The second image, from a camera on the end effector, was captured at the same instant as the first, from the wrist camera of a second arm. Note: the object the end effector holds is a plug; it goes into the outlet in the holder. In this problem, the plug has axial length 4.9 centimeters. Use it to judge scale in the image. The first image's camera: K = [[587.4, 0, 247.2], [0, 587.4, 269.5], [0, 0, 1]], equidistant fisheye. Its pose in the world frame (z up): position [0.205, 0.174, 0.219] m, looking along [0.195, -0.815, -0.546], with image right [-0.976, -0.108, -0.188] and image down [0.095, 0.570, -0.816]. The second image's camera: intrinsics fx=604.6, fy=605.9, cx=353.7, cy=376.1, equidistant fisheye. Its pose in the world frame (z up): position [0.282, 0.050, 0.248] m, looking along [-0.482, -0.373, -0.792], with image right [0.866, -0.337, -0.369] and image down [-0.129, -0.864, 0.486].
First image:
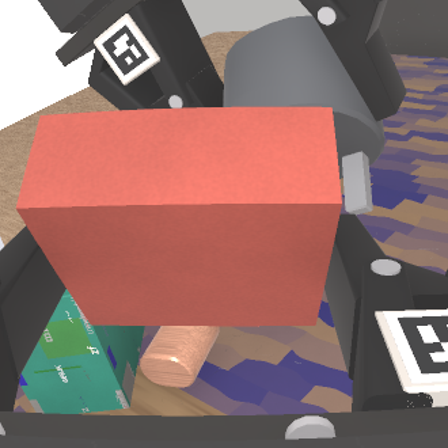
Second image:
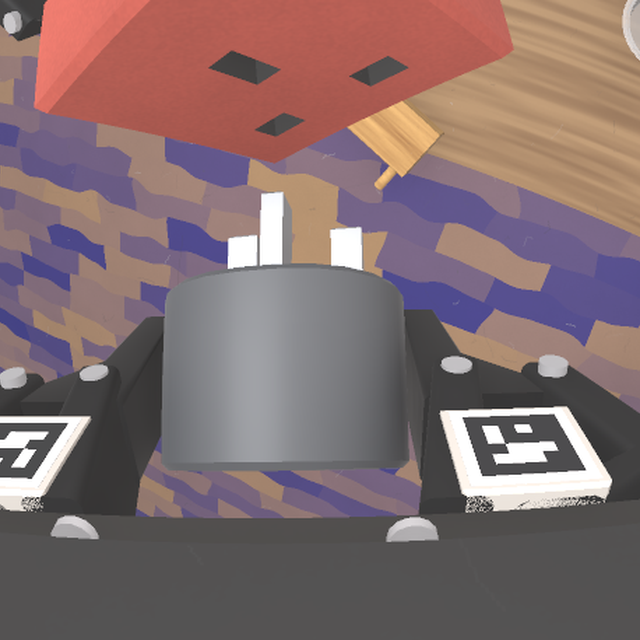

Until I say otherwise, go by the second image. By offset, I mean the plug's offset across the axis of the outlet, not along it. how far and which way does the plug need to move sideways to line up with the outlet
1.9 mm right
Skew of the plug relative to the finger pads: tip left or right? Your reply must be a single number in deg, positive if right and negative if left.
0.0
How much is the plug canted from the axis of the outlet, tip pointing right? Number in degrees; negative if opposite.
6.2
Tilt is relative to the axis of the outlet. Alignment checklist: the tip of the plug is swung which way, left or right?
right
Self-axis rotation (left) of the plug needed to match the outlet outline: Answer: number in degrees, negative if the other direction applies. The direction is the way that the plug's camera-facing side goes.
34.8
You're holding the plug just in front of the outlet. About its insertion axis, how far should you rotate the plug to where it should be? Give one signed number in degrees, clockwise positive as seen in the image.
-34.8°
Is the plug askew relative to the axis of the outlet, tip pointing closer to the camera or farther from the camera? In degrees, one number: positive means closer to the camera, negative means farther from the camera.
-6.2
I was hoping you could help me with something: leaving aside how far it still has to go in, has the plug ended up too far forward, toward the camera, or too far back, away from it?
back
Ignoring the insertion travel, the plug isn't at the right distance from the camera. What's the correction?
Bring it closer to the camera.
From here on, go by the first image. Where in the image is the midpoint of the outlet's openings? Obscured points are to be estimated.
[202, 193]
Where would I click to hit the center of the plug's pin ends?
[306, 209]
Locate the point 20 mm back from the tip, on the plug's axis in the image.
[303, 144]
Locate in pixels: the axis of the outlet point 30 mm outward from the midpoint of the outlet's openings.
[208, 96]
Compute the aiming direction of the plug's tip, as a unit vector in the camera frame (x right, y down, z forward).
[-0.01, 0.95, -0.32]
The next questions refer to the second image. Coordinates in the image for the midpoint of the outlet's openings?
[283, 82]
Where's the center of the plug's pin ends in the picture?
[285, 215]
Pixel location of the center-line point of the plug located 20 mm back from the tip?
[285, 313]
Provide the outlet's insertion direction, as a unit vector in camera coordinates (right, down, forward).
[-0.12, -0.99, 0.04]
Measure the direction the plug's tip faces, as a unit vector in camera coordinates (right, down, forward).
[-0.02, -0.99, 0.16]
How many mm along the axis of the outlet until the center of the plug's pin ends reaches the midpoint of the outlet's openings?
10.6 mm
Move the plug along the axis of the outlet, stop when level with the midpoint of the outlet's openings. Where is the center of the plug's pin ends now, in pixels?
[280, 167]
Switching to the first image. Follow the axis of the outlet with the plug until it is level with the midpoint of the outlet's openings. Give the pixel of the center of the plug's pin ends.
[307, 243]
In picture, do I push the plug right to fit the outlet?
No
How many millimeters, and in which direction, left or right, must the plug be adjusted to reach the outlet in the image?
24.8 mm, left
